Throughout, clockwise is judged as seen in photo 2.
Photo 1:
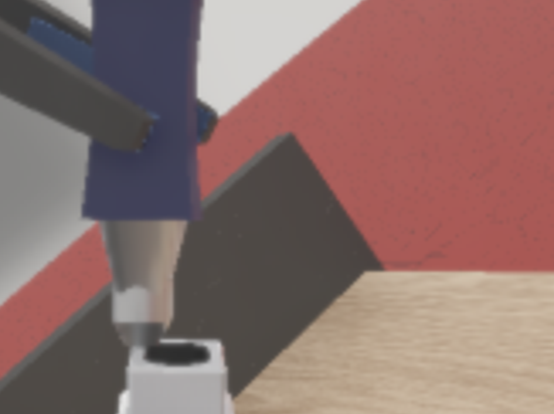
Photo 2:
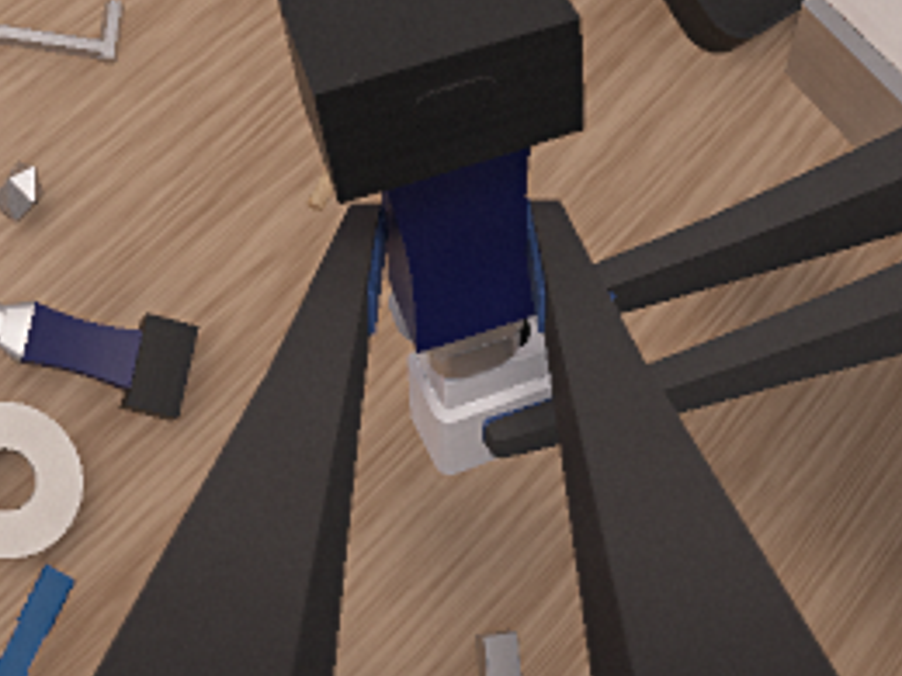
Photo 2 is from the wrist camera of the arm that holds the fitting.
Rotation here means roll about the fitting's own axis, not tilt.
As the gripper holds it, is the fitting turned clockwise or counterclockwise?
counterclockwise
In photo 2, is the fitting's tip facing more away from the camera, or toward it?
away
